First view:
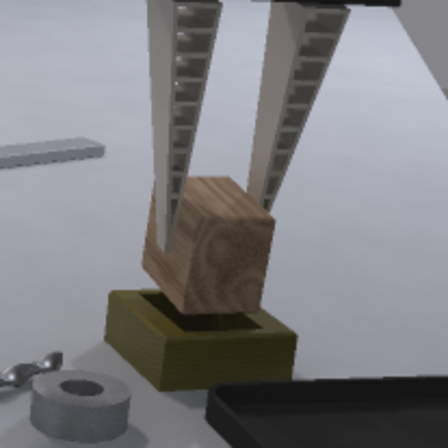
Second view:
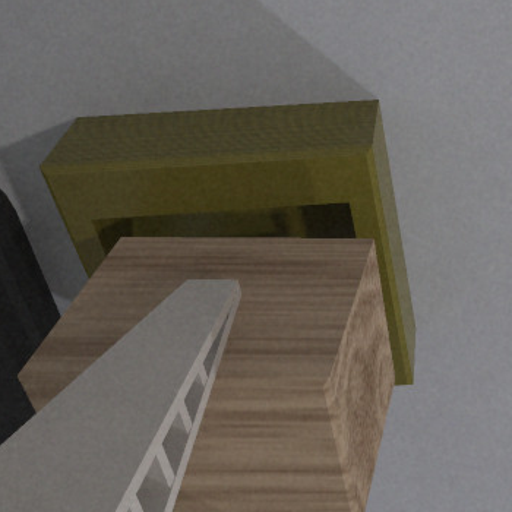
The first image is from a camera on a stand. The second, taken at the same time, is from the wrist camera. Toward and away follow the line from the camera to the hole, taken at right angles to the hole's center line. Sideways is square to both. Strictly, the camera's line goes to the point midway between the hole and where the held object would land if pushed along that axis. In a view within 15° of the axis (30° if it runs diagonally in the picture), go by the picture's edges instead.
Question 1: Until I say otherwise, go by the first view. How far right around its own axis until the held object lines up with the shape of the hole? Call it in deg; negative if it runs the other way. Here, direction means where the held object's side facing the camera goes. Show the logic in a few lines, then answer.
Across its leading end, its midline runs from (162, 291) to (233, 290)
Matched to the hole, that would run from (163, 291) to (233, 289)
So it's rolled about 2° left
So: 2

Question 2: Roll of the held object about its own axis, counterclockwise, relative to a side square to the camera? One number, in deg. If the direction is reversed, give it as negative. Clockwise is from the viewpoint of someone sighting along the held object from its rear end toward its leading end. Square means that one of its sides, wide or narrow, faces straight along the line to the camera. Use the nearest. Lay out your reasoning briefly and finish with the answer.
Across its leading end, its midline runs from (162, 291) to (233, 290)
Square to the camera, that would run from (160, 284) to (237, 297)
So it's rolled about 26° counterclockwise
So: 26

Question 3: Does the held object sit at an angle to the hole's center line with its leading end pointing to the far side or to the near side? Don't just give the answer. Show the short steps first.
If it were straight, the held object would be seen about 73° from end-on
It's seen about 67° from end-on
Its rear end leans 73 - 67 = 6° to the near side, so its leading end points to the far side
So: far side

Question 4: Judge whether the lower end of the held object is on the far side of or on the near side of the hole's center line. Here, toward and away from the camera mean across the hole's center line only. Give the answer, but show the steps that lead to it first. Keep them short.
The first view: leading end at (198, 290), hole at (200, 310)
The second view: leading end at (268, 309), hole at (245, 288)
Let g be the gap along the axis, d the offset away from the first view's camera, and s the offset to the right in the first view
s ≈ -1.5 mm
In the first view it looks 7.8 mm out along the axis: 0.95 g + 0.31 d = 7.8
In the second view it looks 5.0 mm across the axis (right is positive): 1.0 d = 5.0
Solving: g = 6.6 mm, d = 5.0 mm
So: far side
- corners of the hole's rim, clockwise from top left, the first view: (138, 293), (214, 291), (264, 329), (184, 332)
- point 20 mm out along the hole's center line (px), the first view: (206, 262)
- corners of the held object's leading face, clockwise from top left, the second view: (130, 238), (370, 240), (390, 372), (177, 371)
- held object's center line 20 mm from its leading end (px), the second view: (238, 377)
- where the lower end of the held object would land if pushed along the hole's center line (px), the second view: (273, 289)
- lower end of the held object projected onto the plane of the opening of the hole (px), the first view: (196, 306)
